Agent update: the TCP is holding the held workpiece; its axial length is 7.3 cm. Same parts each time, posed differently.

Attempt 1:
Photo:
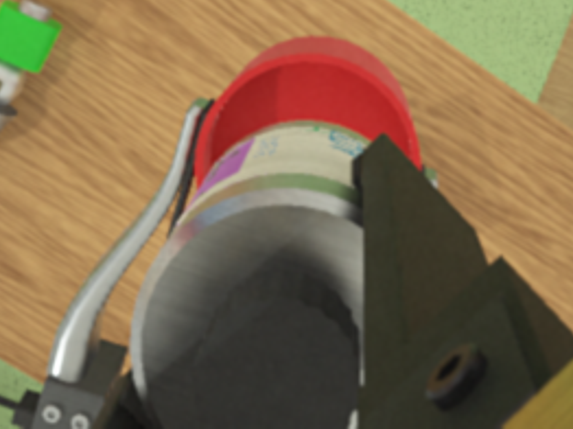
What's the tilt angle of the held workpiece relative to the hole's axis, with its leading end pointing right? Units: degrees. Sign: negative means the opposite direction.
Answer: 0
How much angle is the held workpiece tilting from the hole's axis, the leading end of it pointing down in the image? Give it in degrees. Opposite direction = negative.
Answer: 0
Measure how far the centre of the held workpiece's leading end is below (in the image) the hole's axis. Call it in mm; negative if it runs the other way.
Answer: 2
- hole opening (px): x=307, y=167
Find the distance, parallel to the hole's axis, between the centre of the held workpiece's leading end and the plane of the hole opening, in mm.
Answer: Hard to tell when looking along the axis: about 34 to 63 mm. A look from the side would help.

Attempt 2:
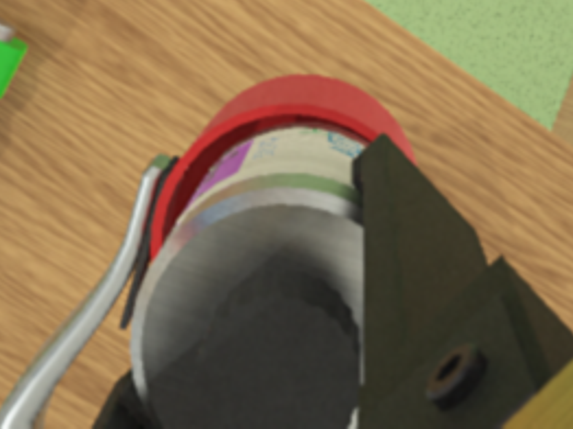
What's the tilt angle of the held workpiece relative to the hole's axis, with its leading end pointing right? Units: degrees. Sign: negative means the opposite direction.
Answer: 0
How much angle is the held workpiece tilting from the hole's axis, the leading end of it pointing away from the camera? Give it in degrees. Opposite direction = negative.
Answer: 0
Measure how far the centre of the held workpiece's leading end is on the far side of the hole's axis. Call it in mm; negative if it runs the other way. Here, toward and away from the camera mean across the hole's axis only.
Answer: -3
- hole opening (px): x=291, y=245
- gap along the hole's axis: 0 mm

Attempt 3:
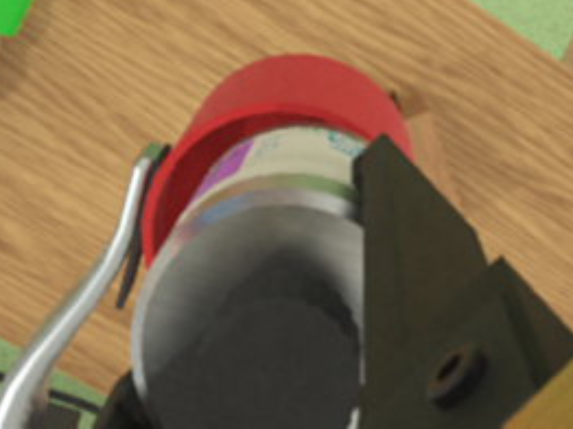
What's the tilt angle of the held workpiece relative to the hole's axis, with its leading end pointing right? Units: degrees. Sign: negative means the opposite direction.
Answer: 0
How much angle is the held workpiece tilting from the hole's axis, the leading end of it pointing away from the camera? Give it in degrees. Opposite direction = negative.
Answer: 6
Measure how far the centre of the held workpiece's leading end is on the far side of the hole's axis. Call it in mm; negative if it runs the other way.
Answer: -3
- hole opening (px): x=280, y=238
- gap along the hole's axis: 2 mm
